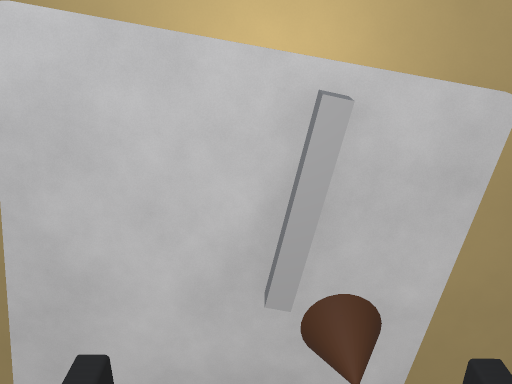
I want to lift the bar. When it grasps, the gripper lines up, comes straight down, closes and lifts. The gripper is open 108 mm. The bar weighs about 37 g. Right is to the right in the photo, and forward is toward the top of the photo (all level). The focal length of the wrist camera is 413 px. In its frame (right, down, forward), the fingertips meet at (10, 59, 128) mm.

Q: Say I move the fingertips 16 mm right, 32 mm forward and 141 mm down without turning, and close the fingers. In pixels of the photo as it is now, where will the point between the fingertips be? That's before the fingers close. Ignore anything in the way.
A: (300, 149)

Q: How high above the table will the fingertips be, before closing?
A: 5 mm

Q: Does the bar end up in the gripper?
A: Yes.

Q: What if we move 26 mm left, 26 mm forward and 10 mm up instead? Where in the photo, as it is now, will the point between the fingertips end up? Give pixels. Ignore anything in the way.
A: (193, 337)

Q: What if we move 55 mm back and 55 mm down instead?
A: (276, 373)

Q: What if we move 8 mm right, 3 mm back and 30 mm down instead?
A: (302, 320)

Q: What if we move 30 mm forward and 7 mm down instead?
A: (288, 286)

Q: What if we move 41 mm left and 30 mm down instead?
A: (174, 315)
